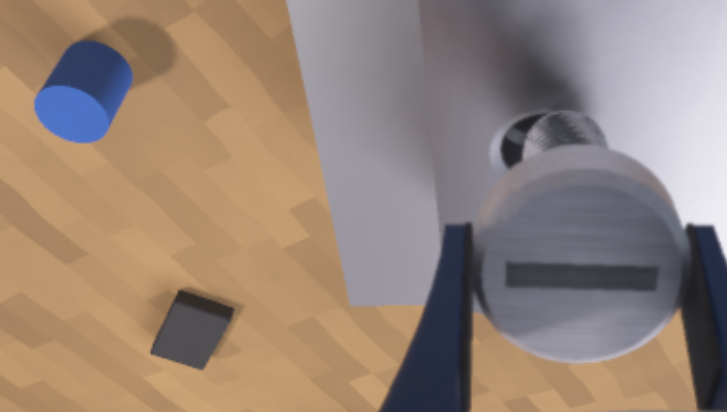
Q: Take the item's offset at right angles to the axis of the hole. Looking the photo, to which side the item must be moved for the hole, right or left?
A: Left

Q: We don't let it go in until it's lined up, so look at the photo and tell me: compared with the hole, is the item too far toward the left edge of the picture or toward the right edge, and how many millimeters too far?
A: Toward the right edge, 4.0 mm

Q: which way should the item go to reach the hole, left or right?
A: left

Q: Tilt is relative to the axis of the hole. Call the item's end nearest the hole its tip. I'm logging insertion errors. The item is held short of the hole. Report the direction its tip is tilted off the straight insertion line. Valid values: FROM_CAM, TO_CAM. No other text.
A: FROM_CAM

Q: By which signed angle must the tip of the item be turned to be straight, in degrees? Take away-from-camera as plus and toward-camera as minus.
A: -19°

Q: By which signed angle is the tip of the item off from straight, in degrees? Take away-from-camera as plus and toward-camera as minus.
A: +19°

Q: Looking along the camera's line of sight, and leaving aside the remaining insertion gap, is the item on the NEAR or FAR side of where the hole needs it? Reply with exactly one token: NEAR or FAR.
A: NEAR

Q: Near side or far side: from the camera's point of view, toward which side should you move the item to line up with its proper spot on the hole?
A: Far side

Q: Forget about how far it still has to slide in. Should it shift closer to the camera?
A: No
